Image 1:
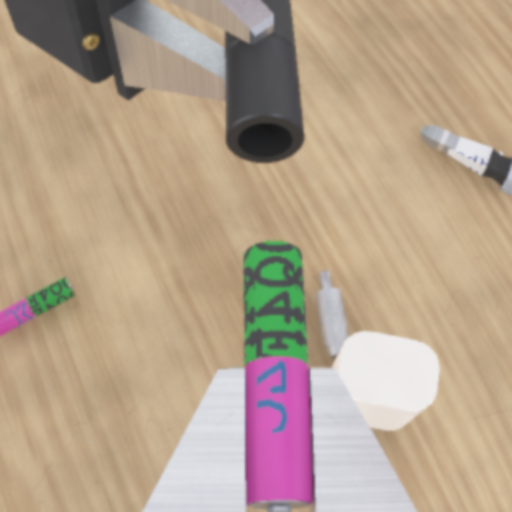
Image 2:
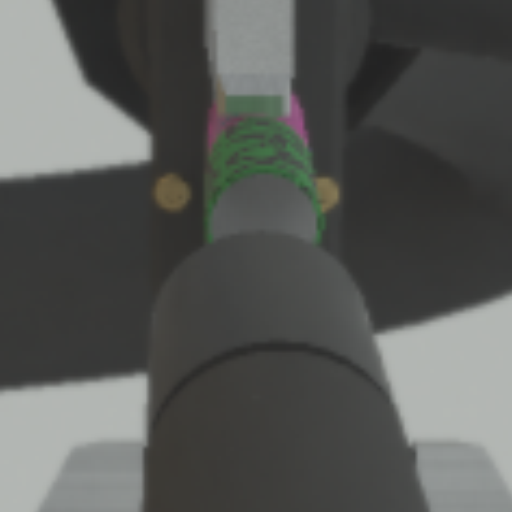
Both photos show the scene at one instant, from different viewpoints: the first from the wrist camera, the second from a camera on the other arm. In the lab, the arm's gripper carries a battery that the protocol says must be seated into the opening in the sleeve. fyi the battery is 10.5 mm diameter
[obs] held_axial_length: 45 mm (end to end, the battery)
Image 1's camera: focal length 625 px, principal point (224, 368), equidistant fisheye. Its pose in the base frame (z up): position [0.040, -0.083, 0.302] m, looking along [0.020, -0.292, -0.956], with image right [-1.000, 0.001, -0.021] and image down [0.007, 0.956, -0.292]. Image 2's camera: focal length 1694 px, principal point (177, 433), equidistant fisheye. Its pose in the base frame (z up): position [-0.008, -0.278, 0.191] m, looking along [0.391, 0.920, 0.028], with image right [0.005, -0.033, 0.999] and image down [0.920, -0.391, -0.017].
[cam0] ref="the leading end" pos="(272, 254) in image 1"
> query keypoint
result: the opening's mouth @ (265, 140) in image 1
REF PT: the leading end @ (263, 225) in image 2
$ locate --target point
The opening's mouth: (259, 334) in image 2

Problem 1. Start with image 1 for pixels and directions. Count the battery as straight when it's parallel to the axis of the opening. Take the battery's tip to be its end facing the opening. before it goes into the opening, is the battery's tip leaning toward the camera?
no

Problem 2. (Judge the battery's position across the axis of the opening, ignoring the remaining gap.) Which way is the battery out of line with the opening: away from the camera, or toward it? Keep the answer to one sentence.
It is out of line toward the camera.

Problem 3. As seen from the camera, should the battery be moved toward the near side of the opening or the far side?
far
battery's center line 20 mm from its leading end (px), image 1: (276, 359)
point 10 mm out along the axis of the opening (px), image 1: (266, 180)
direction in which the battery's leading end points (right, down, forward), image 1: [0.00, -0.94, 0.35]
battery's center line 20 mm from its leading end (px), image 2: (259, 171)
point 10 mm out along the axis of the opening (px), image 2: (253, 291)
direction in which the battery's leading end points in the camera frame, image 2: [-0.03, 0.39, -0.92]
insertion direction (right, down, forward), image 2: [0.00, 0.39, -0.92]
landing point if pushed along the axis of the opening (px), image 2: (281, 329)
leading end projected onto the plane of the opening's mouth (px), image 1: (267, 135)

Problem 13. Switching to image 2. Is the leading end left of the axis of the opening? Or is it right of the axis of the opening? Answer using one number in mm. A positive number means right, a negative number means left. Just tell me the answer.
+2

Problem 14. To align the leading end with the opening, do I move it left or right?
left
